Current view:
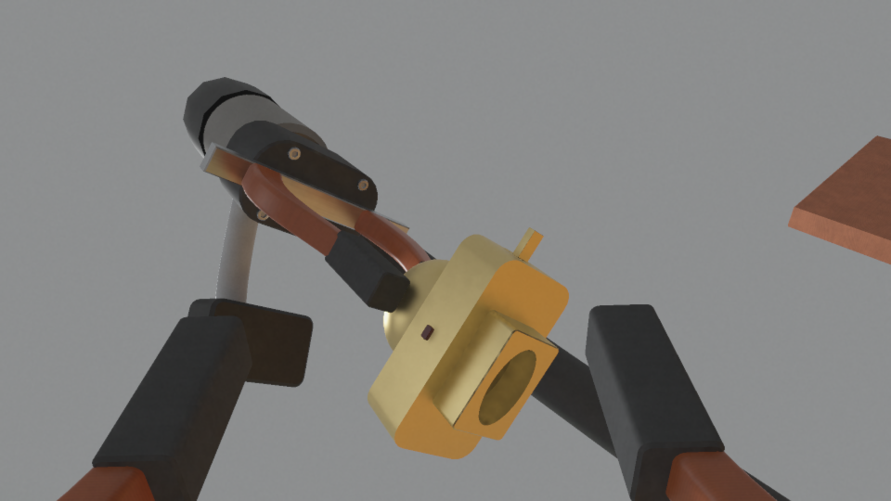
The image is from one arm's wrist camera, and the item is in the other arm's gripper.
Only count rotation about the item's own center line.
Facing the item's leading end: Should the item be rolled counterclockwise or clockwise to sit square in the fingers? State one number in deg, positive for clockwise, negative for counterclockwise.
-3
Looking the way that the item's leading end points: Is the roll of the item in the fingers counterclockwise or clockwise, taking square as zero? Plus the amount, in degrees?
Counterclockwise, 3 deg
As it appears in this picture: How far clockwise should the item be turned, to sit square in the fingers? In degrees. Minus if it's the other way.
-3
